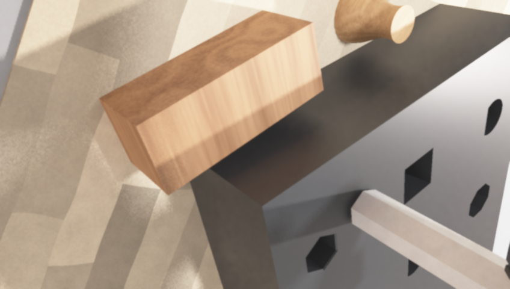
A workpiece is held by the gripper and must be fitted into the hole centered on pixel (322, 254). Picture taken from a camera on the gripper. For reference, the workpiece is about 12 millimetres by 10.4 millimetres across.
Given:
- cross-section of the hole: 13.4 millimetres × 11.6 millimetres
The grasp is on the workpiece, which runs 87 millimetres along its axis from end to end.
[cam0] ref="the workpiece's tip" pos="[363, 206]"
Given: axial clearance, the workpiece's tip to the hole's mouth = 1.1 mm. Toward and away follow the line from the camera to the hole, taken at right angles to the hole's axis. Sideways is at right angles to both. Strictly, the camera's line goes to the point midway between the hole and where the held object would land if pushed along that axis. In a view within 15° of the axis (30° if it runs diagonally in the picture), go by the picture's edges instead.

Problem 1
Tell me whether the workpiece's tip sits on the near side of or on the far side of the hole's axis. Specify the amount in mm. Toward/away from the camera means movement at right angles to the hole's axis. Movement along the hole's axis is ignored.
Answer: far side, 4 mm
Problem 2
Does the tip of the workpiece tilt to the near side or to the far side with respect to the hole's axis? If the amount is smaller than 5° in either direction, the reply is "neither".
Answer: neither
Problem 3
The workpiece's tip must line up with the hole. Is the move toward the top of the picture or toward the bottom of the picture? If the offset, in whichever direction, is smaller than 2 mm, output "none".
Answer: down
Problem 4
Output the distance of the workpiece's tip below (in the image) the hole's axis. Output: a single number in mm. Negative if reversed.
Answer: -18
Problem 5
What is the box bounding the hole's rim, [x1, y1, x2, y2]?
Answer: [306, 235, 336, 273]
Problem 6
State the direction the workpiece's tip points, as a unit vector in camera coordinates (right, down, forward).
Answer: [-0.62, -0.36, 0.70]
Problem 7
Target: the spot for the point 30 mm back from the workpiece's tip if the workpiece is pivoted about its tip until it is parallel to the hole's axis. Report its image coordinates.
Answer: [459, 261]
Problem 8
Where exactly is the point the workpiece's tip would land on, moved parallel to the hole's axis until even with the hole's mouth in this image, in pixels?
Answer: [360, 204]
